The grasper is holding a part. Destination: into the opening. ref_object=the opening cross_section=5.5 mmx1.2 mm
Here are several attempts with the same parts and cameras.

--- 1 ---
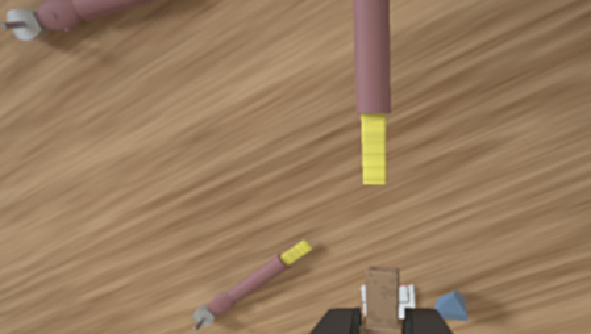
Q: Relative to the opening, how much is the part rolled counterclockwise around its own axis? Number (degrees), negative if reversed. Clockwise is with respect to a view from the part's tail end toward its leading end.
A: 0.0
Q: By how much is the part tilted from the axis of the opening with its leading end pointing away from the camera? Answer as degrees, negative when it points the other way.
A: -8.0
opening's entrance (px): [382, 269]
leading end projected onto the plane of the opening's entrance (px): [375, 274]

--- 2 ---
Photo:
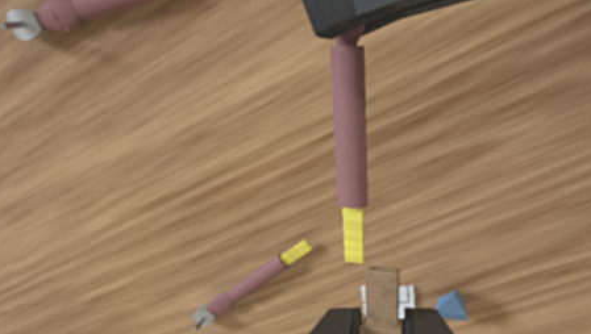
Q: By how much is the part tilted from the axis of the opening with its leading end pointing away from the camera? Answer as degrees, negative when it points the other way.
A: 0.0
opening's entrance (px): [382, 269]
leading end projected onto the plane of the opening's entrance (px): [355, 266]

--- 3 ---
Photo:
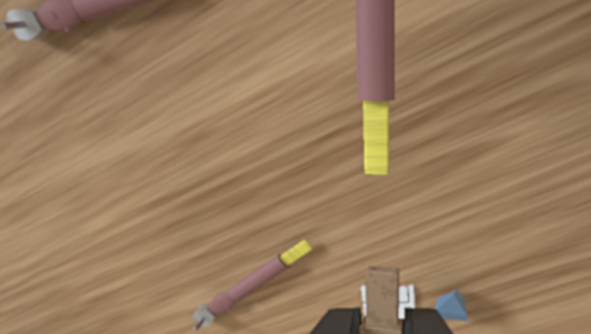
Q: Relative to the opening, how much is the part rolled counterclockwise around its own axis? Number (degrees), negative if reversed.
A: 0.0
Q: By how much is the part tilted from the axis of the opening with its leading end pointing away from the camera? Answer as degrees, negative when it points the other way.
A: 0.0
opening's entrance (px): [382, 269]
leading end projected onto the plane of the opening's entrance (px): [377, 278]

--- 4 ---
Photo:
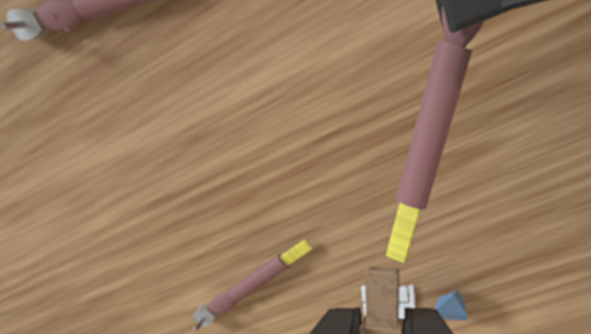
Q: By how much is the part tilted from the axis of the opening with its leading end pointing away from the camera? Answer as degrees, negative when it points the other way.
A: 2.3
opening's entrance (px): [382, 269]
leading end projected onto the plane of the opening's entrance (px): [395, 270]

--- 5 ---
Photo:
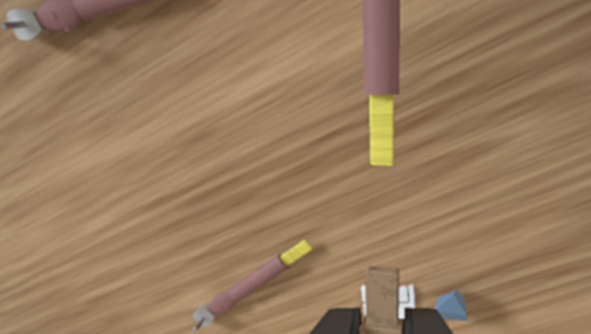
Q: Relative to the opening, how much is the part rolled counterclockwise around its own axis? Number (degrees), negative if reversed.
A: 0.0
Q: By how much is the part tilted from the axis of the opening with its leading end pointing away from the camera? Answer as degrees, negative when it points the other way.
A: 0.0
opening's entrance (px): [382, 269]
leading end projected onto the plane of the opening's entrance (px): [382, 269]

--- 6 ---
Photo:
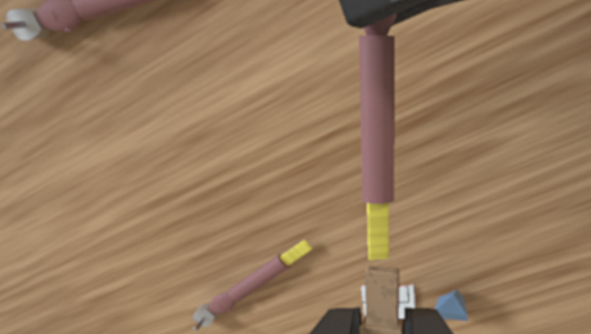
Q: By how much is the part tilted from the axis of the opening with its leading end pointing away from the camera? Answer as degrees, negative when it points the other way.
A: 0.0
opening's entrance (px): [382, 269]
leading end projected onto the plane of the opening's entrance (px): [378, 270]

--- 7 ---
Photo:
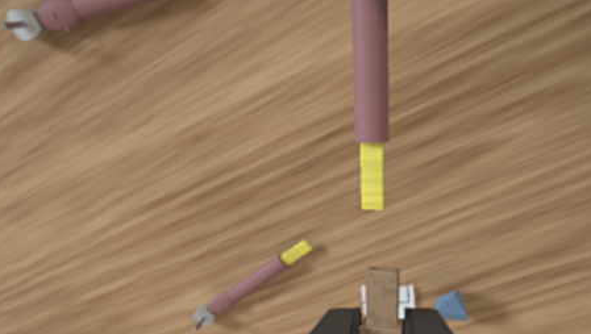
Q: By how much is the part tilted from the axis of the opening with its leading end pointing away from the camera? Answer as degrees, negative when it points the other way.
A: -5.2
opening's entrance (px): [382, 269]
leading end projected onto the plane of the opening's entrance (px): [373, 274]

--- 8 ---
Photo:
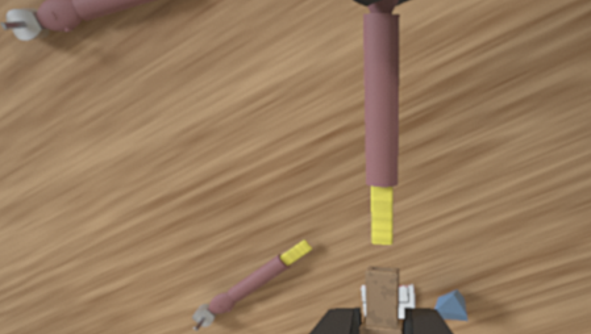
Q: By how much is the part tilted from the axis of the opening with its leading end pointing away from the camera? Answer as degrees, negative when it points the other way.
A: 0.0
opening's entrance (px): [382, 269]
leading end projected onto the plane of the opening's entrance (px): [382, 269]
